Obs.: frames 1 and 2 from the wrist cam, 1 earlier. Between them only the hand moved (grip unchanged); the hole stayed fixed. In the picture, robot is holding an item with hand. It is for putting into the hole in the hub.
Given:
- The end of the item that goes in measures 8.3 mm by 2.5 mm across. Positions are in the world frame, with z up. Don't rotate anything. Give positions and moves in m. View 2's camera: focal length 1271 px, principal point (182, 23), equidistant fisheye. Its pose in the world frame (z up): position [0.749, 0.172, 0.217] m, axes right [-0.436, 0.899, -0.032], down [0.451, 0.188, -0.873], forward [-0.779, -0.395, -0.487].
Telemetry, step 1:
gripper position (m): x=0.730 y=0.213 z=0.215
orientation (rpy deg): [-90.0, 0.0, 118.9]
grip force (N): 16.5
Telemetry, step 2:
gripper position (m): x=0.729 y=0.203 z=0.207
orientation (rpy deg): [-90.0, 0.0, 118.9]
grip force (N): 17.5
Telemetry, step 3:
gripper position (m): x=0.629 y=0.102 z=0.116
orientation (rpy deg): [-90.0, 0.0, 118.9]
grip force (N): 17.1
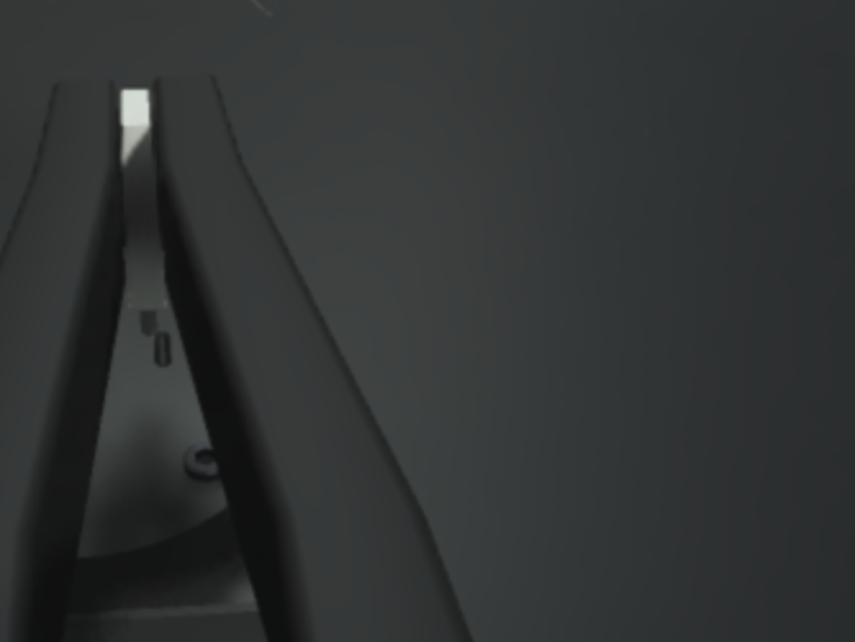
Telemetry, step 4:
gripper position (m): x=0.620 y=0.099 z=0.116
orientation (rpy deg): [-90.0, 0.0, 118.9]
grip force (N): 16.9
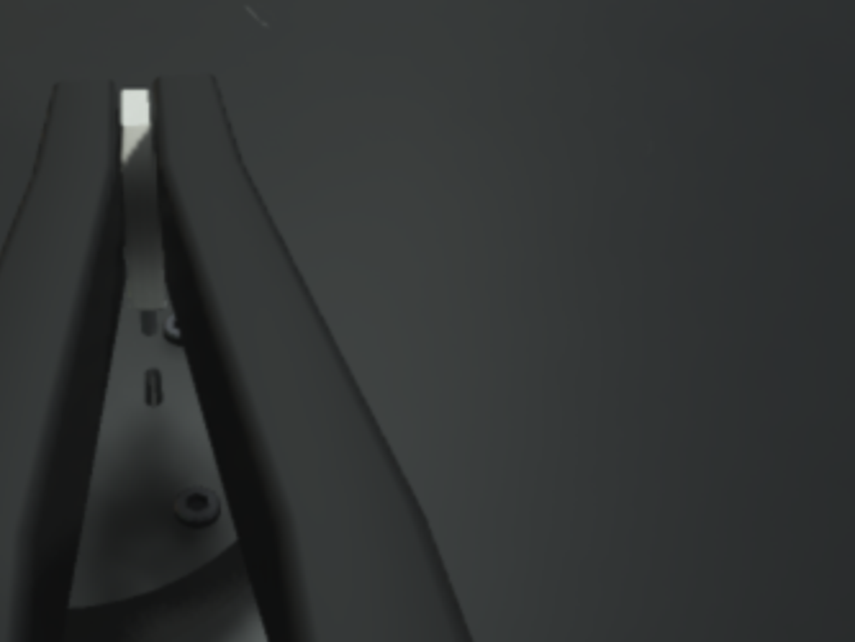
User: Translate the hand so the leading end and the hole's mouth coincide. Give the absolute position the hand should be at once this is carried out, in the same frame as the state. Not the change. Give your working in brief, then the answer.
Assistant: Now at x=0.620 y=0.099 z=0.116
Move by x=0.000 y=0.000 z=-0.015
x: 0.620 + 0.000 = 0.620
y: 0.099 + 0.000 = 0.099
z: 0.116 - 0.015 = 0.101
Answer: x=0.620 y=0.099 z=0.101
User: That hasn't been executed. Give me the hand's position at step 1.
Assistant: x=0.730 y=0.213 z=0.215
